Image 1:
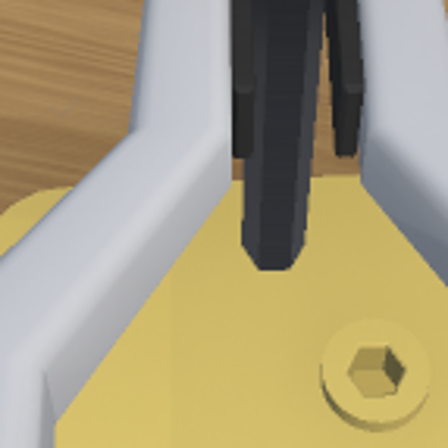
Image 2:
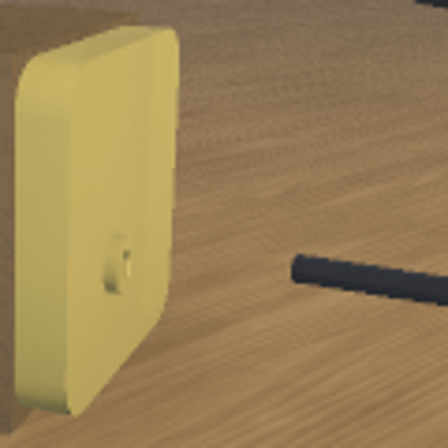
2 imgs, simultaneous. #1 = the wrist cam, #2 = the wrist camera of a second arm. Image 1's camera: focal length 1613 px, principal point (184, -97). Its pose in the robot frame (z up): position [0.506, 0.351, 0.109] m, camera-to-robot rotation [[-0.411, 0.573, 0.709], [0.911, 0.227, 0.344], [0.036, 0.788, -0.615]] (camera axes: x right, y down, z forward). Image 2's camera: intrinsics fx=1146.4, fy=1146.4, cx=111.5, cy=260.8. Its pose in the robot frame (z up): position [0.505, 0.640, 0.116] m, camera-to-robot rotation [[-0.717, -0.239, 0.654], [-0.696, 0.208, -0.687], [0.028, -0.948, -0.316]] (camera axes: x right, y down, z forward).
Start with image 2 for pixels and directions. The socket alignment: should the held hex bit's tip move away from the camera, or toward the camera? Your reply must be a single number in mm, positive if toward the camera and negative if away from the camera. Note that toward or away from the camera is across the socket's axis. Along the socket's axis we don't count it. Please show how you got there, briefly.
Image 2: tip at (292, 267), socket at (126, 264)
Image 1: tip at (273, 246), socket at (376, 369)
Let g be the gap along the axis, d the offset away from image 2's camera, and s the offset downward in image 2
s ≈ -4.4 mm
In image 2 it looks 38.4 mm out along the axis: 0.96 g + 0.28 d = 38.4
In image 1 it looks -13.3 mm across the axis (right is positive): -1.0 d + 0.05 s = -13.3
Solving: g = 36.2 mm, d = 13.1 mm
So: 13.1
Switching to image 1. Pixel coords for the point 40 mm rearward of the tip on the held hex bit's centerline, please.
(284, 38)
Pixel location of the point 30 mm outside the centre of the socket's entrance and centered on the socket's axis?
(395, 266)
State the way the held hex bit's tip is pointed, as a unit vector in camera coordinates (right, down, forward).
[0.02, 0.64, 0.77]
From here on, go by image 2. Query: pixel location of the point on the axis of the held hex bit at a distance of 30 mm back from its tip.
(425, 288)
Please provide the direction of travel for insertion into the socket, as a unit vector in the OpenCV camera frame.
[-0.95, -0.13, 0.29]
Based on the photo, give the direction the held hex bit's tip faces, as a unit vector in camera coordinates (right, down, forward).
[-0.94, -0.15, 0.29]
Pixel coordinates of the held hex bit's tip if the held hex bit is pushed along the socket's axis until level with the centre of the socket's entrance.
(143, 248)
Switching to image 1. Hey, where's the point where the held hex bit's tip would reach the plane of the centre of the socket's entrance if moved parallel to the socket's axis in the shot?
(266, 373)
